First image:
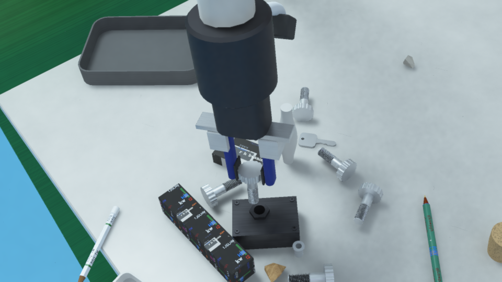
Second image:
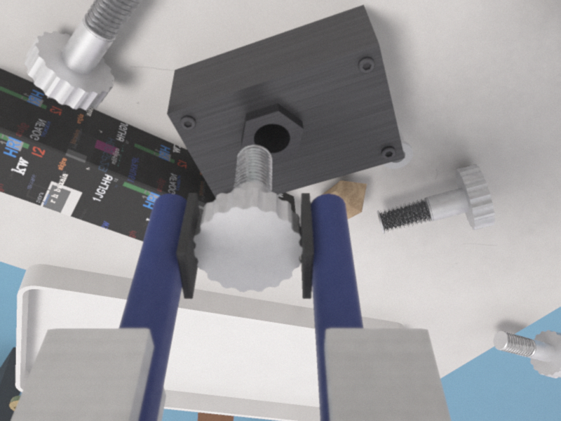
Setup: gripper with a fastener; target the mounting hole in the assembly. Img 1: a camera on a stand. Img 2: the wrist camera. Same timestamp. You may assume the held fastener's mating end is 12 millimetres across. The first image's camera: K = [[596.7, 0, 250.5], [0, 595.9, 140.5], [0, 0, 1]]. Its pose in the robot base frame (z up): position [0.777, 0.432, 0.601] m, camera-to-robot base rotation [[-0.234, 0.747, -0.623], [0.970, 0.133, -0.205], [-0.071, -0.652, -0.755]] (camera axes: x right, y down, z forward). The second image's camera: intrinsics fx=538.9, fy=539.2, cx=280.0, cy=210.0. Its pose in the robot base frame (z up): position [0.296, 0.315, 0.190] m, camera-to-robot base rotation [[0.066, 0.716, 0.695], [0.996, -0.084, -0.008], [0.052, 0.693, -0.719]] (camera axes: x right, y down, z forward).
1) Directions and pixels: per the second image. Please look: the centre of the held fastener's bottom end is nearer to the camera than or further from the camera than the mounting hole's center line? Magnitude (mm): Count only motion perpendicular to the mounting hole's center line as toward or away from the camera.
1.7 mm nearer
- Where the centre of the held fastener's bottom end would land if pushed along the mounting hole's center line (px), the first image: [254, 207]

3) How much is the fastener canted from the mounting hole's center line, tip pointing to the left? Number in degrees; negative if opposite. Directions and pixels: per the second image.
-3
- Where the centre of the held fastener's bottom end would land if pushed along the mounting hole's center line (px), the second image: [254, 135]
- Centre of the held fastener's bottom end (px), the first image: [253, 200]

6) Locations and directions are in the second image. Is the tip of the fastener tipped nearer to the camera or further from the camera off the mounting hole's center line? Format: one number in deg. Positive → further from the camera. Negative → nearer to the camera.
9
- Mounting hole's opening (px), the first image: [259, 209]
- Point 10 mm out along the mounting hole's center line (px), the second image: [273, 156]
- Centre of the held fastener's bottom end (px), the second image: [254, 159]
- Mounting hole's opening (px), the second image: [272, 138]
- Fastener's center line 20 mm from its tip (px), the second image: [252, 192]
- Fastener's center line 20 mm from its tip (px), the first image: [252, 188]
